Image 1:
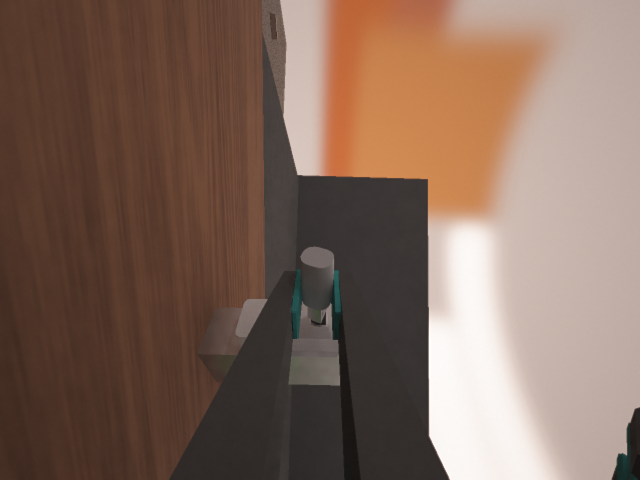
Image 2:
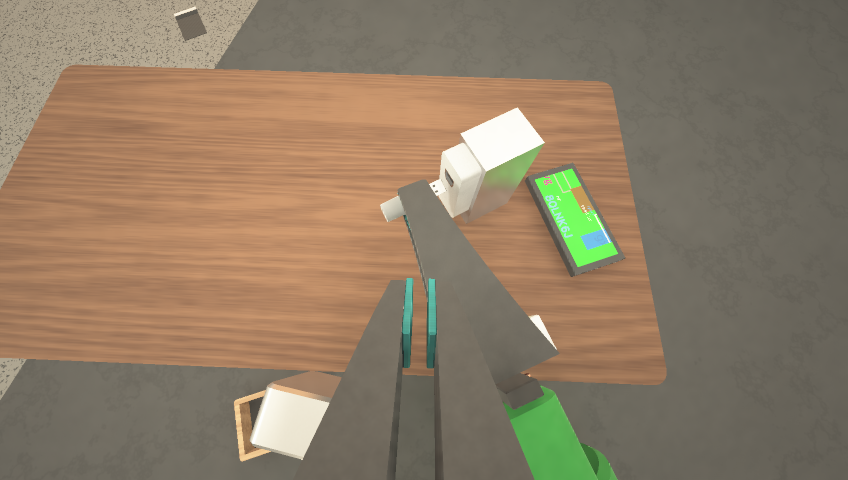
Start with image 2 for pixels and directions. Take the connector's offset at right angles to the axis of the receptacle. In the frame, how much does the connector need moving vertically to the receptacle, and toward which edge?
2 mm, toward the top edge
